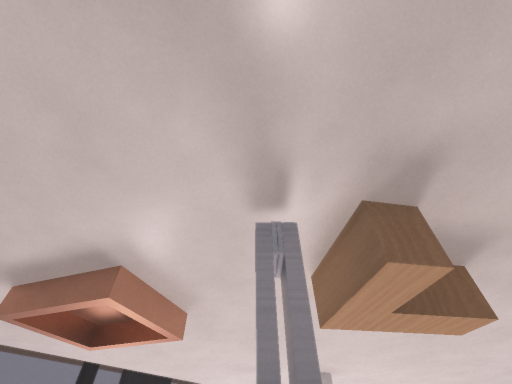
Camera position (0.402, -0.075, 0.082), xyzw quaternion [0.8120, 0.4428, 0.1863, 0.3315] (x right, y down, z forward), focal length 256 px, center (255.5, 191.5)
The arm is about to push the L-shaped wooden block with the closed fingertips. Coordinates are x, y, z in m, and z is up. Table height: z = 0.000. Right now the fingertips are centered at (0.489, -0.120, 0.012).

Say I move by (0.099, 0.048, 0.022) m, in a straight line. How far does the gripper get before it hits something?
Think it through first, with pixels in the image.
Path of the gripper's tip: (274, 234) to (438, 324)
Height above the table: 0.012 m to 0.033 m
After 0.031 m, a finger hits the L-shaped wooden block at (347, 301).
Answer: About 0.031 m

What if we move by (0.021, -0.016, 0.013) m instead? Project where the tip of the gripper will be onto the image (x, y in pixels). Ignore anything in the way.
(270, 288)

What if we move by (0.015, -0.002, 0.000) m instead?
(285, 251)

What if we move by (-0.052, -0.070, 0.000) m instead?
(79, 227)
